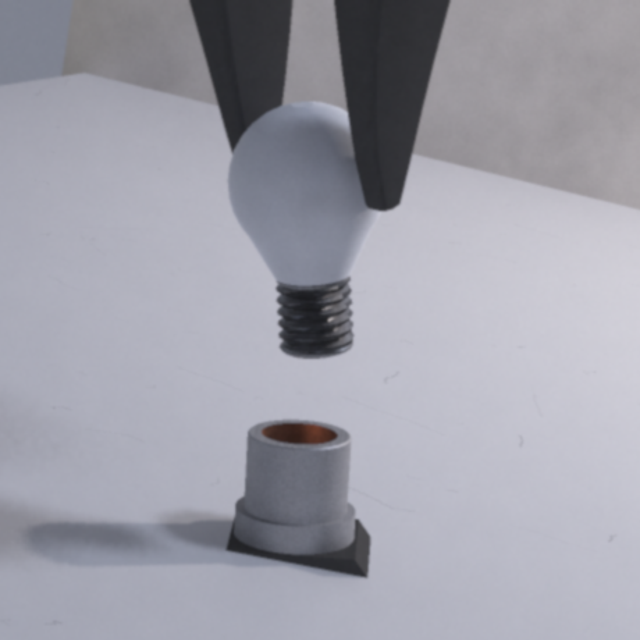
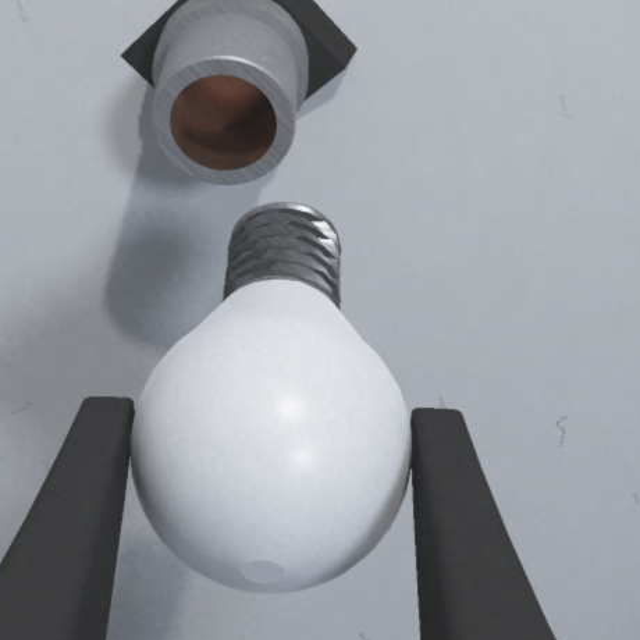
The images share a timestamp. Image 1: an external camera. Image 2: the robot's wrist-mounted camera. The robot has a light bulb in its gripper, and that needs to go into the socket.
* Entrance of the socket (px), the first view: [299, 433]
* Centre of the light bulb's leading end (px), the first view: [317, 347]
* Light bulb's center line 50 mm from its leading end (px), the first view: [303, 125]
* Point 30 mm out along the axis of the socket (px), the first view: [306, 306]
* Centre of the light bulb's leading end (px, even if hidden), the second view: [285, 241]
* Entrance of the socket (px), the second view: [223, 124]
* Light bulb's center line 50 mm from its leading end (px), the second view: [265, 534]
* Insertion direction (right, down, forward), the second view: [0.03, -0.57, 0.82]
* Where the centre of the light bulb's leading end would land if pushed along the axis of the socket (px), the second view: [288, 162]
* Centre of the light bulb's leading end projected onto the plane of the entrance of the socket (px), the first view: [310, 450]
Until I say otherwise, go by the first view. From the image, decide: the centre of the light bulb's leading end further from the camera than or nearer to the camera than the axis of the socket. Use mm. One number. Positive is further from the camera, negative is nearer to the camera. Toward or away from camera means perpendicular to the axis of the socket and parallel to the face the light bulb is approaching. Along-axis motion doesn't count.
-13
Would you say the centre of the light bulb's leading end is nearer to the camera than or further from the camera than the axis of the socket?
Nearer
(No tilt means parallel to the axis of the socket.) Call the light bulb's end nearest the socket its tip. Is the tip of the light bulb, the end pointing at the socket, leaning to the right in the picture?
Yes
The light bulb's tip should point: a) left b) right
a
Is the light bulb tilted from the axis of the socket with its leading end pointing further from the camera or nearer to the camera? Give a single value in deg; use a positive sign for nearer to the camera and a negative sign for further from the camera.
-5
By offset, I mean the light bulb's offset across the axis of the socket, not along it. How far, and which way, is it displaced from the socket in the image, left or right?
3 mm right
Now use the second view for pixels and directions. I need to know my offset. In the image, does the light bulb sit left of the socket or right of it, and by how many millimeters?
Right of it, 11 mm
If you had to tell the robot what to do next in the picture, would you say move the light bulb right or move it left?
I'd say move it left.
